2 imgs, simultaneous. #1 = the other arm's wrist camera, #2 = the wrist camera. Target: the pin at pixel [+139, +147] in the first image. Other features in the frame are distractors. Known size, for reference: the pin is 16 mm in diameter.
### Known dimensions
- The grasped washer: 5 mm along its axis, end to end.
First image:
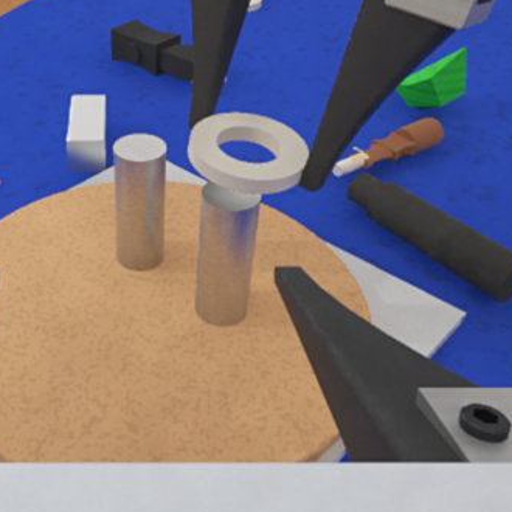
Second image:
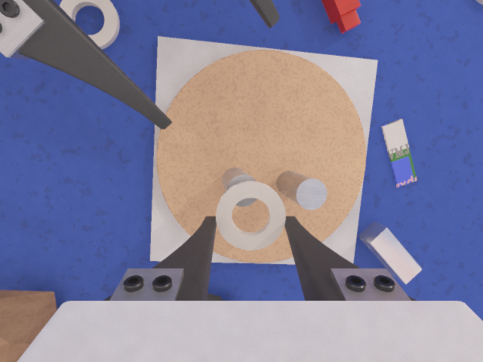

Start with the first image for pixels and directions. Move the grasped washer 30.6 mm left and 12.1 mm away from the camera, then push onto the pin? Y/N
No. Tilt the grasped washer's back end 5.3° left and 3.3° away from the camera, pivoting on its leading end. Then make that move, and guide it straight on.

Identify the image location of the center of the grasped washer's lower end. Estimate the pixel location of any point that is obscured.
(245, 158)

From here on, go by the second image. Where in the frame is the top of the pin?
(311, 194)

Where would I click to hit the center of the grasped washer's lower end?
(250, 214)

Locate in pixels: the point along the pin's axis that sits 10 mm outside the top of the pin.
(319, 197)

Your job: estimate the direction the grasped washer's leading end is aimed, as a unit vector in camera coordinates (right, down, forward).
[0.00, -0.14, 0.99]

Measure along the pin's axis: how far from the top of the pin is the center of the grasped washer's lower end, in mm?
5.0 mm

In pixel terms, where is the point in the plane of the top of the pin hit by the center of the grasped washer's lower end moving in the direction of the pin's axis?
(248, 211)

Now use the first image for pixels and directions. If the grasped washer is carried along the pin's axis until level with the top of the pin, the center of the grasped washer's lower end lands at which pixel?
(244, 173)

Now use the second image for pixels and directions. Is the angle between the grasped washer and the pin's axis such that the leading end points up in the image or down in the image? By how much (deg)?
Up, 0.5°
